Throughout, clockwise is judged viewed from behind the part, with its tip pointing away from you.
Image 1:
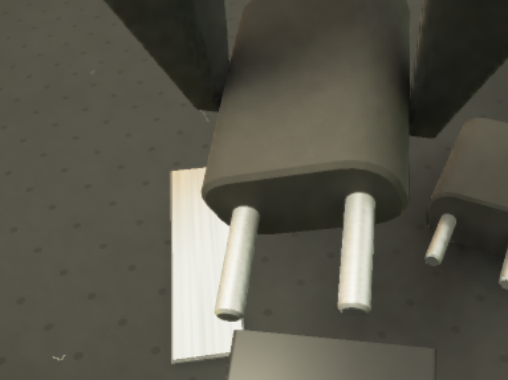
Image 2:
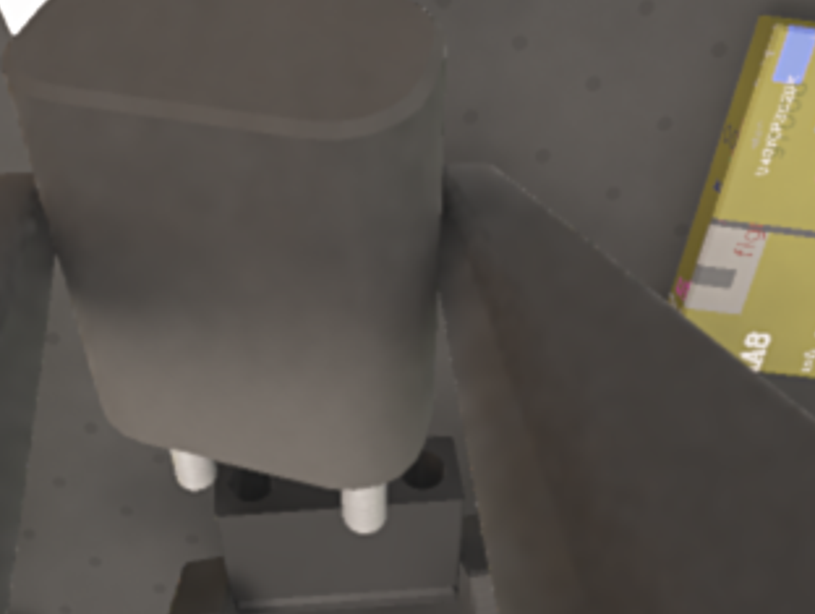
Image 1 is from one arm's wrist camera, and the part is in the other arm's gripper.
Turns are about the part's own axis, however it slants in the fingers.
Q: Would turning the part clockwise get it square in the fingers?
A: No

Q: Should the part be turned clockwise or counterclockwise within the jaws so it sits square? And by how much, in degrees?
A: 20° counterclockwise
